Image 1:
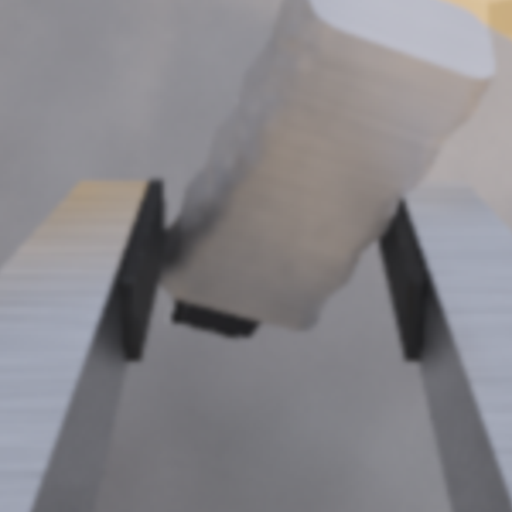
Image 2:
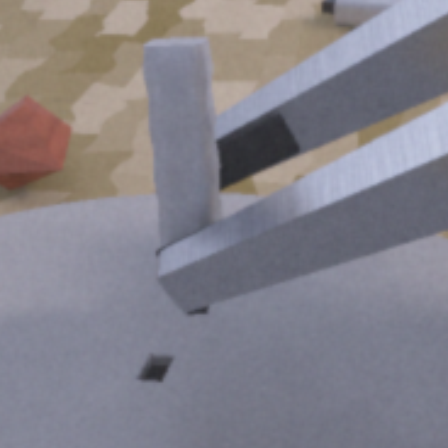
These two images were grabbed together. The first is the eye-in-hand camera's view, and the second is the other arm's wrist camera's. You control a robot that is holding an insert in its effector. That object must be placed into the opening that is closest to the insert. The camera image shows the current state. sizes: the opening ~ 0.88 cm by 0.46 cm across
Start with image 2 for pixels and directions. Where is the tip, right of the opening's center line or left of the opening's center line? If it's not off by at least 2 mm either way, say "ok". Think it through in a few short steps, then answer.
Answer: Tip at (198, 308), opening at (155, 367)
Gap along the axis ≈ 12.1 mm
Pushed straight in, it lands at (204, 366)
Its miss has a component of 48.1 px right
Scale that way ≈ 5.36 px/mm
Offset = 48.1 / 5.36 = 9.0 mm
=> Right
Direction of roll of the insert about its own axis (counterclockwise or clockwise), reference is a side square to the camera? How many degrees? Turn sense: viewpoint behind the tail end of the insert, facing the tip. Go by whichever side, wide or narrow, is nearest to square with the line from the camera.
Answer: 6° clockwise
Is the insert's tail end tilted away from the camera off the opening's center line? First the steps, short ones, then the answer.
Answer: If it were straight, the insert would be seen about 61° from end-on
It's seen about 74° from end-on
Its tail end leans 74 - 61 = 13° away from the camera, so its tip points towards the camera
=> Yes
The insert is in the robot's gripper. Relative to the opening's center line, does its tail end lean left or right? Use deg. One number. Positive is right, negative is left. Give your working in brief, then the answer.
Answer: Tip at (198, 308)
30 mm back along its center line: (184, 133)
If it were straight, that would be at (184, 144)
The difference has a component of 2.0 px right
At about 6.05 px/mm, that's 2.0 / 6.05 = 0.3 mm
Its tail end leans asin(0.3 / 30) = 1° that way, so its tip points left
=> +1
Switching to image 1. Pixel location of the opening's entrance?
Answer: (207, 314)
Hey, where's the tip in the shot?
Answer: (216, 316)
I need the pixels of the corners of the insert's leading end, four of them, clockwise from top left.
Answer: (184, 294), (248, 311), (247, 338), (182, 321)
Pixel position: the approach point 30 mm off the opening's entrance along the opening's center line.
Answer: (241, 146)
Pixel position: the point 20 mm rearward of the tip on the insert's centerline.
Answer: (286, 203)
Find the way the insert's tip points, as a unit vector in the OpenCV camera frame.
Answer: [-0.38, 0.61, 0.70]
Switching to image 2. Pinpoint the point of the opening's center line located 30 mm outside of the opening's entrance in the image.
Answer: (137, 216)
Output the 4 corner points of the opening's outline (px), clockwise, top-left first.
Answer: (150, 354), (173, 356), (161, 380), (137, 379)
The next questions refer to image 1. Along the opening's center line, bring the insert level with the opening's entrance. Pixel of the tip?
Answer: (203, 375)
